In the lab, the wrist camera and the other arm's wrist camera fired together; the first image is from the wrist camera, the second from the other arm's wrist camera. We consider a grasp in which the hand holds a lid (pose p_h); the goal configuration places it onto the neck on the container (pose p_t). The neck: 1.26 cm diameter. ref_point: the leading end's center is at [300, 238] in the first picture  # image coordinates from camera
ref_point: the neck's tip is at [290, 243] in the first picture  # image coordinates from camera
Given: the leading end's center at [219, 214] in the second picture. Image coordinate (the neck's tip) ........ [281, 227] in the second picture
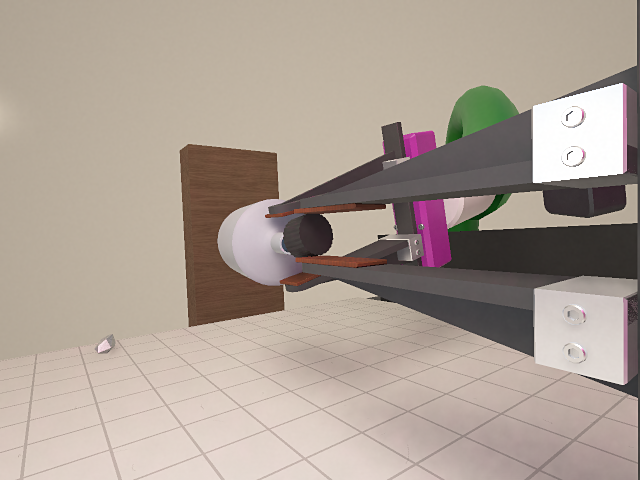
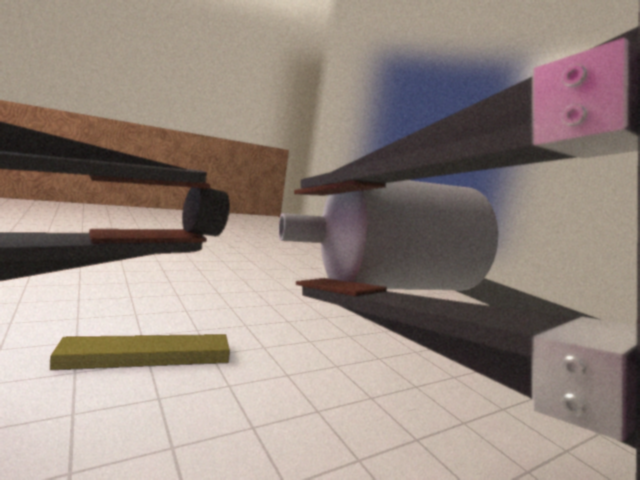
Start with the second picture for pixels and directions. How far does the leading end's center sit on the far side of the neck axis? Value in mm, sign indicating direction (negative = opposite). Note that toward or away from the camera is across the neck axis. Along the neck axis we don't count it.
3
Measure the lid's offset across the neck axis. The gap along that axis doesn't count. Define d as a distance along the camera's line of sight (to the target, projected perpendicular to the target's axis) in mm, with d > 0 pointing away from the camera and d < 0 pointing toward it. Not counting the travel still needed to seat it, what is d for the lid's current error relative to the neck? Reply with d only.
3
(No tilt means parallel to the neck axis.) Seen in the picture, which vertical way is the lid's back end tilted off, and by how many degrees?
Up, 7°
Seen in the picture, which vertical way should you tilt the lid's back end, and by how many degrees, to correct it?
Down, 7°
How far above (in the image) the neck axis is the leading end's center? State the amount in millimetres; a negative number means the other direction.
4
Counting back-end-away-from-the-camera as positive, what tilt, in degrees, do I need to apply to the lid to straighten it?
19 degrees
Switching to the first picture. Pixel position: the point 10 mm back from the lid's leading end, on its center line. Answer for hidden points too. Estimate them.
[312, 234]
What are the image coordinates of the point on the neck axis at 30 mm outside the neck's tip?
[309, 245]
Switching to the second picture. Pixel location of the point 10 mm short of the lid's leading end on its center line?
[197, 209]
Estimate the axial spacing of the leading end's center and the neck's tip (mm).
27 mm
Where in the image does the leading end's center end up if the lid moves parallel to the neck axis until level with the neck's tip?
[280, 218]
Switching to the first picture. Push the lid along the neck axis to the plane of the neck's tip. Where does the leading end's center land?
[284, 237]
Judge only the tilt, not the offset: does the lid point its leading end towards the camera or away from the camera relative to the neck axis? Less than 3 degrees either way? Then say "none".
Towards
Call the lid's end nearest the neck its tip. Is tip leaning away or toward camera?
toward
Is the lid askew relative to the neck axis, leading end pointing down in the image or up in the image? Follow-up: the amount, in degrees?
Down, 12 degrees
